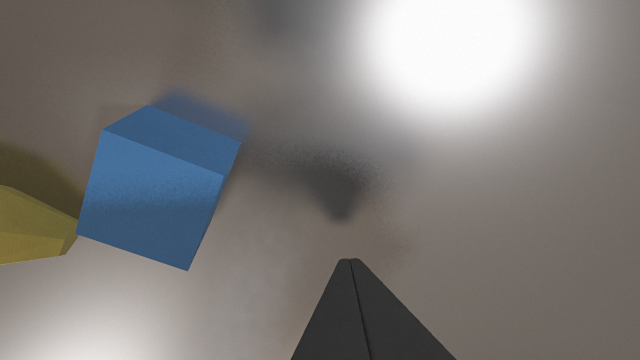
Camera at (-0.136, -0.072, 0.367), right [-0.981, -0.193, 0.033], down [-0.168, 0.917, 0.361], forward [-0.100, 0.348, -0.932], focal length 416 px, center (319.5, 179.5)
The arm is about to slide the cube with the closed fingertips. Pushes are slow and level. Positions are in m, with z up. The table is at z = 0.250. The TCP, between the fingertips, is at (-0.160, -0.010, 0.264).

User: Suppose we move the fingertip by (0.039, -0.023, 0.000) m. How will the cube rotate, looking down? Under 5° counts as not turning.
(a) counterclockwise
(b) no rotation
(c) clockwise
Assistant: a
